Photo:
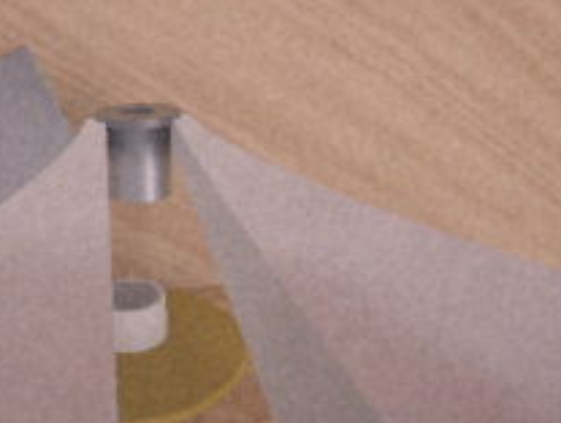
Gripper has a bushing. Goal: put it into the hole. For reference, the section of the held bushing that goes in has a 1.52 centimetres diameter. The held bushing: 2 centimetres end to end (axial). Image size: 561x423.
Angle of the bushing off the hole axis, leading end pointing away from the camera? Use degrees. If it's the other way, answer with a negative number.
0
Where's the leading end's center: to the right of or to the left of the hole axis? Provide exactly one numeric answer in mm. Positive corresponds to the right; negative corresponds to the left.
4.5
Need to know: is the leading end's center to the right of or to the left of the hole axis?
right
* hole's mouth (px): (128,294)
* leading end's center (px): (141,192)
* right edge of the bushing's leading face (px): (172,190)
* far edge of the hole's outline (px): (127,280)
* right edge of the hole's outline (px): (160,292)
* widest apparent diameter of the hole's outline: 64 px
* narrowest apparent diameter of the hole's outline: 30 px
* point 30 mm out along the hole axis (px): (122,184)
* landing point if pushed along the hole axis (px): (145,294)
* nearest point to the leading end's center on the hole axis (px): (122,192)
